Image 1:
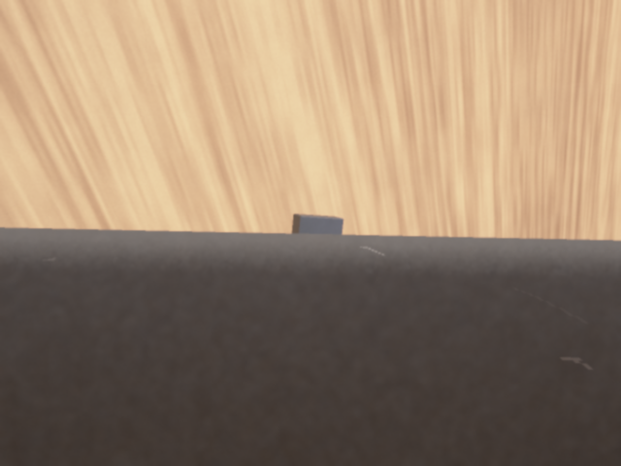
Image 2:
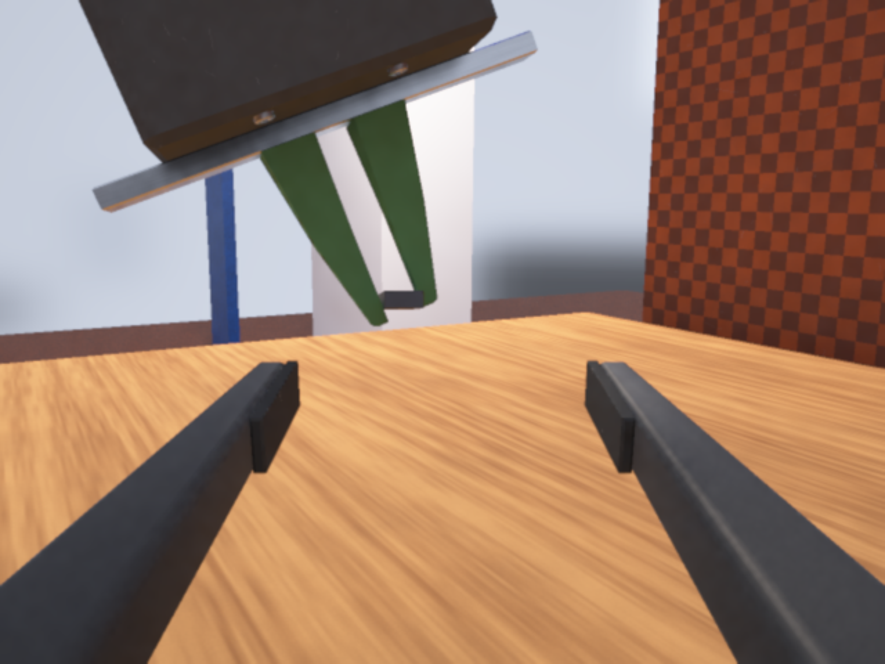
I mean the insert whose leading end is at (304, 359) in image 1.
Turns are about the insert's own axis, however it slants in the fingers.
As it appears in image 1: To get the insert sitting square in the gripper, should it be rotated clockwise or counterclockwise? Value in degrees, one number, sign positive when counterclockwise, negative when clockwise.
-22
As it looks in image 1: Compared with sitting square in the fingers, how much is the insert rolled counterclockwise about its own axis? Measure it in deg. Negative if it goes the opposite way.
22
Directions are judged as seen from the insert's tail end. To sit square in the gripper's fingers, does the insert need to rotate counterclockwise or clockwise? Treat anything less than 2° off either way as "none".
Clockwise
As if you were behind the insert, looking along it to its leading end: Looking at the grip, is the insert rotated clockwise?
No
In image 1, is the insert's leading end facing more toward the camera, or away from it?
Away
